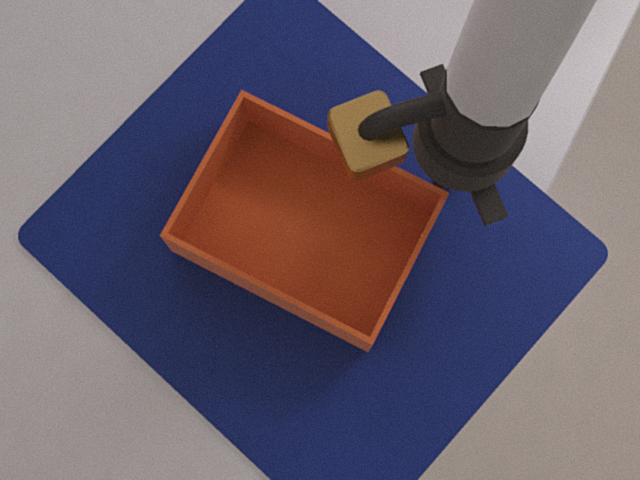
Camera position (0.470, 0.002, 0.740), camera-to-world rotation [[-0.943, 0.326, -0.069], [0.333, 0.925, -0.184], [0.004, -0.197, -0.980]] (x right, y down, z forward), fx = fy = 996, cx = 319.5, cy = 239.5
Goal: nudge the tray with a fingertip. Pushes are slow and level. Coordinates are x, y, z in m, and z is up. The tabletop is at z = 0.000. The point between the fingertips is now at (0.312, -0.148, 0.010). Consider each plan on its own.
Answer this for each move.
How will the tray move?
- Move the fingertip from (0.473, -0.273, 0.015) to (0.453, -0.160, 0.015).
It slides, and turns counterclockwise by about 10° (seen from above).
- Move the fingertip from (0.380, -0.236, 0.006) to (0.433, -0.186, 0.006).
It slides, and turns counterclockwise by about 20° (seen from above).
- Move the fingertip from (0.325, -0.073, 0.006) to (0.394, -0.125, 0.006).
It slides along with almost no turn.
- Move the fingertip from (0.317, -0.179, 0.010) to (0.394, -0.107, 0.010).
It slides, and turns clockwise by about 35° (seen from above).
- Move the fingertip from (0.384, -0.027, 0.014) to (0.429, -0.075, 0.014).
It slides, and turns clockwise by about 15° (seen from above).
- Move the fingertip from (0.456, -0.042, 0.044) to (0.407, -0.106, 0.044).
It slides, and turns counterclockwise by about 25° (seen from above).
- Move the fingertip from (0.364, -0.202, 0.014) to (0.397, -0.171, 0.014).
It slides along with almost no turn.
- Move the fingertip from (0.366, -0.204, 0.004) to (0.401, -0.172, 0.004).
It slides along with almost no turn.
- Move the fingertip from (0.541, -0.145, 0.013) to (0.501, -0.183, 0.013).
It slides, and turns clockwise by about 20° (seen from above).
